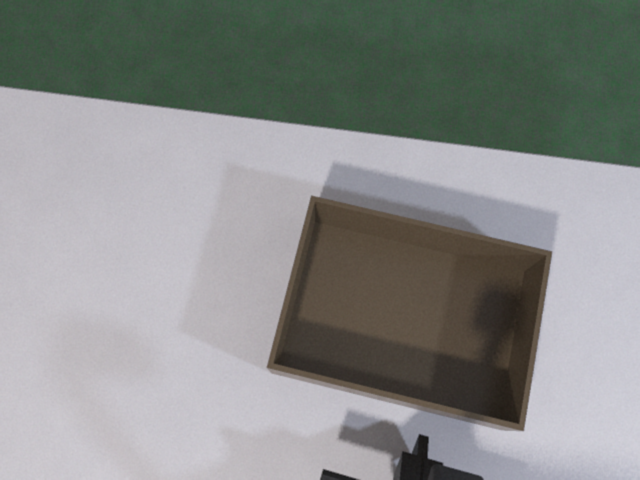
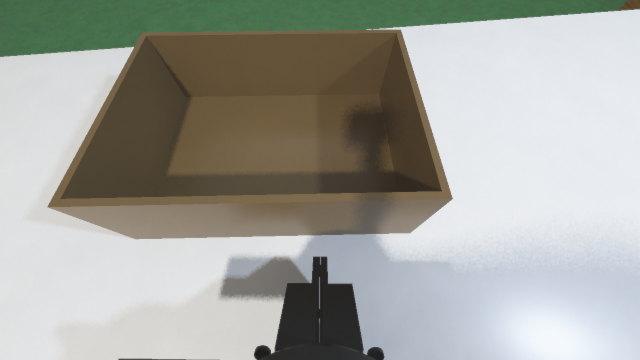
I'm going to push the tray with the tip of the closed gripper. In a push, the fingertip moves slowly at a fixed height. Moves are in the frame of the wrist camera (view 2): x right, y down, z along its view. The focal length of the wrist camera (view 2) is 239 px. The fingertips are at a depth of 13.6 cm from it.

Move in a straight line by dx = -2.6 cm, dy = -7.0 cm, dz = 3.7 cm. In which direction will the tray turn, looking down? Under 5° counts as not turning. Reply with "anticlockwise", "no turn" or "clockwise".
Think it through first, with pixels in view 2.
The push goes from (319, 272) to (283, 156).
In view 2, it goes mostly up.
The center of mass is at (275, 138). Projected to the push's height, it's at (276, 143).
The push's line passes through the center of mass.
Pushing up, through the center of mass, slides it with almost no turn.
Answer: no turn

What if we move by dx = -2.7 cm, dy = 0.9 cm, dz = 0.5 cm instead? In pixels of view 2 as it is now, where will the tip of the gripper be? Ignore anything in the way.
(274, 283)

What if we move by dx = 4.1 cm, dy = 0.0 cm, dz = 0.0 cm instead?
(392, 271)
